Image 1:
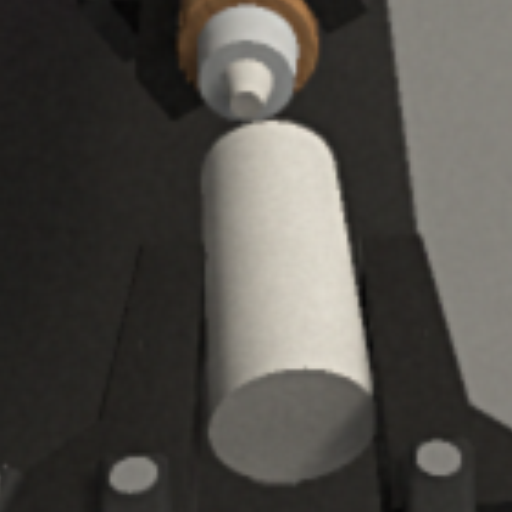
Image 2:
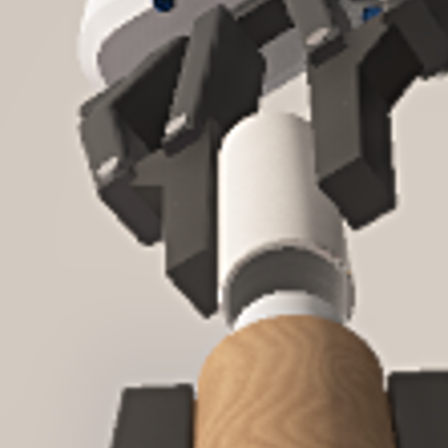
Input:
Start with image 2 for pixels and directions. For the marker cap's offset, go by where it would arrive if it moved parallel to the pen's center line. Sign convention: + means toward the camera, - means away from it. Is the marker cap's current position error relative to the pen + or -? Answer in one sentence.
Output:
The error is -.
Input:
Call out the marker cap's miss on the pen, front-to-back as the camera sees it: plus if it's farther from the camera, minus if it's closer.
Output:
+6 mm
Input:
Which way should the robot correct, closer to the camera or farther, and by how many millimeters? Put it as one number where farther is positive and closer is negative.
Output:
-6 mm
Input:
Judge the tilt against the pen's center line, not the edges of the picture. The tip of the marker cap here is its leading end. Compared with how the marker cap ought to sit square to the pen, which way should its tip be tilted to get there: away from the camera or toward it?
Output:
Away from the camera
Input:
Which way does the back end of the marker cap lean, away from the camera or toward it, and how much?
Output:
Away from the camera, 4 degrees.
